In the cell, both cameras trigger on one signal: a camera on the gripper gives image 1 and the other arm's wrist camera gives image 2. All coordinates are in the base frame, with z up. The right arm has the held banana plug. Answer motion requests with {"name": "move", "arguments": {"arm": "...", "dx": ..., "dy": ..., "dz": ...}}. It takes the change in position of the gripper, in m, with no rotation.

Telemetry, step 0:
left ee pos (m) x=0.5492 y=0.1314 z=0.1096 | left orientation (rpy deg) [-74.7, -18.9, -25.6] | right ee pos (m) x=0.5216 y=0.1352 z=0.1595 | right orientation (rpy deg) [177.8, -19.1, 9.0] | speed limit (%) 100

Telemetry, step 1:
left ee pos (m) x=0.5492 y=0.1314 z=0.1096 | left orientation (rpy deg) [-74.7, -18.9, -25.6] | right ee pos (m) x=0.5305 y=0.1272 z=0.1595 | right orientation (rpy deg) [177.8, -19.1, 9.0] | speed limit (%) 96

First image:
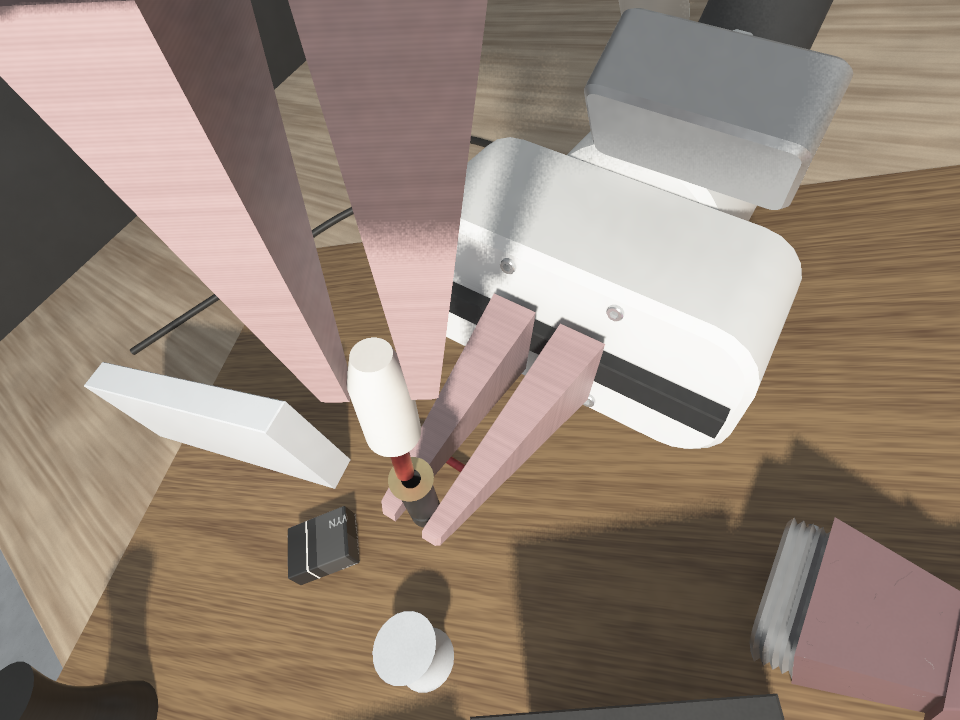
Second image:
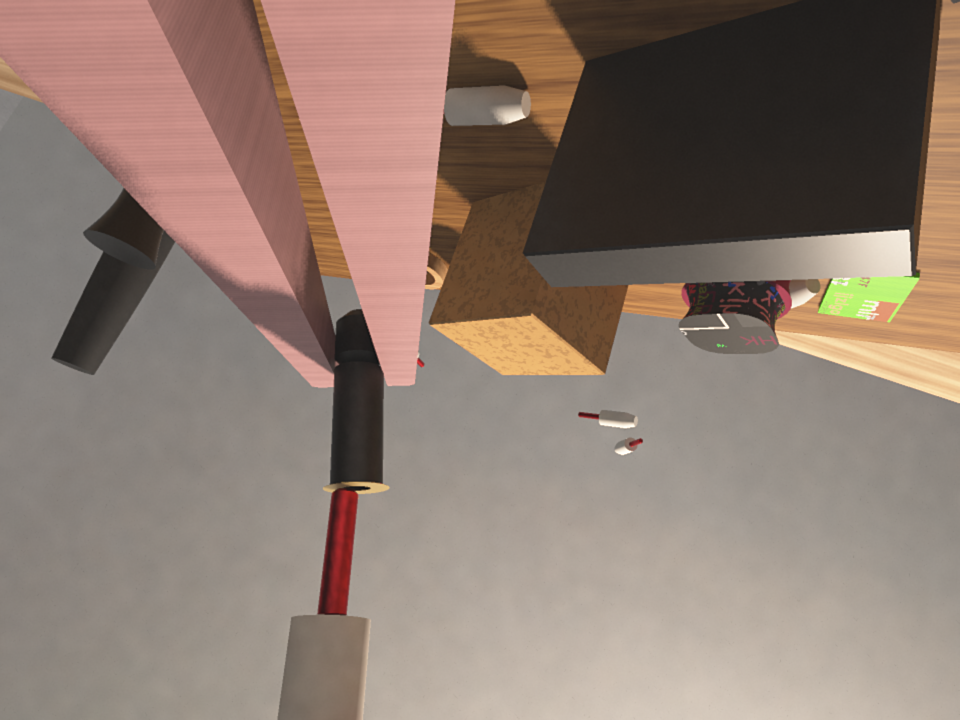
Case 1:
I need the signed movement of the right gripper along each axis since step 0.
x=0.0089 y=-0.0080 z=0.0000
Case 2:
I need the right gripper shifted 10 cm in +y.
{"name": "move", "arguments": {"arm": "right", "dx": 0.0000, "dy": 0.1000, "dz": 0.0000}}
